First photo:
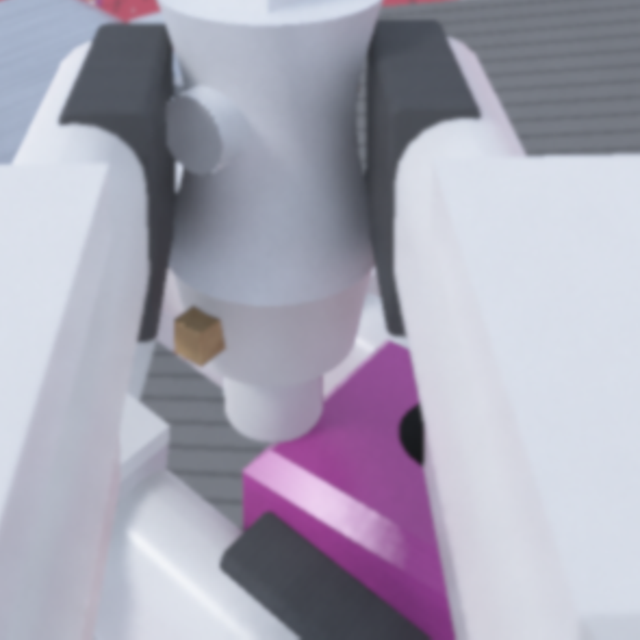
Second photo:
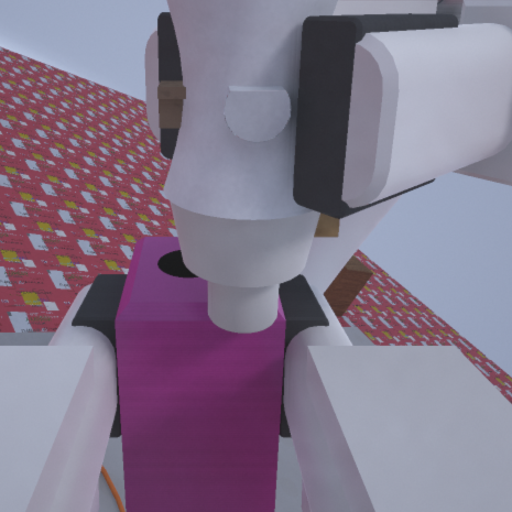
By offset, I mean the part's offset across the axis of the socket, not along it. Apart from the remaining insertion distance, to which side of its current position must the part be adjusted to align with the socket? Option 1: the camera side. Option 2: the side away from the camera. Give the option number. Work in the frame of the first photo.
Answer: 1
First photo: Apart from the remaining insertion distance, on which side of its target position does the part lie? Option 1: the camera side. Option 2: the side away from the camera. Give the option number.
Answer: 2
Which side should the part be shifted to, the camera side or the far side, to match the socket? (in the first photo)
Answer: The camera side, 3.0 mm.
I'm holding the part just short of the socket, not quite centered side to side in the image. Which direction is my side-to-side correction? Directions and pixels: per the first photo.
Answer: Rightward.
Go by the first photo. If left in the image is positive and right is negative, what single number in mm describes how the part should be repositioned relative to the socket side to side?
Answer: -21.1 mm
